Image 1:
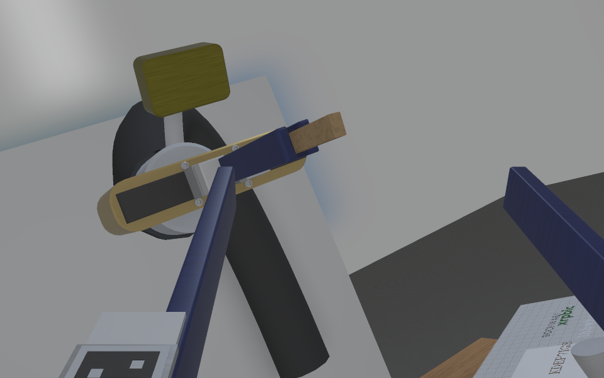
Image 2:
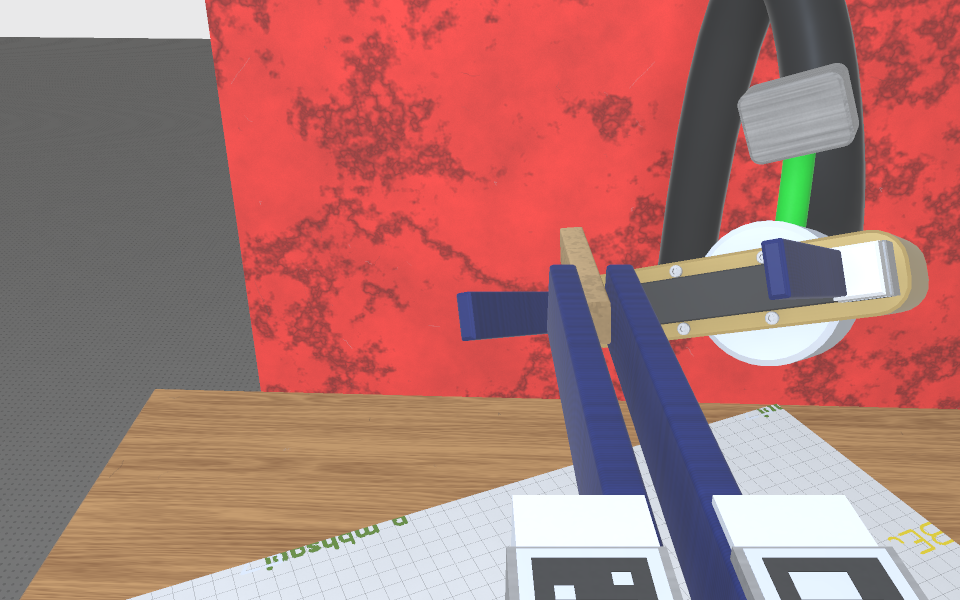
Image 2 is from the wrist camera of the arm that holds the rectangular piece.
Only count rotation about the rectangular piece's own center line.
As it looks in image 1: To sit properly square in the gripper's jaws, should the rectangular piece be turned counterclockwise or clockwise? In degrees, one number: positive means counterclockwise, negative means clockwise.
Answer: 4
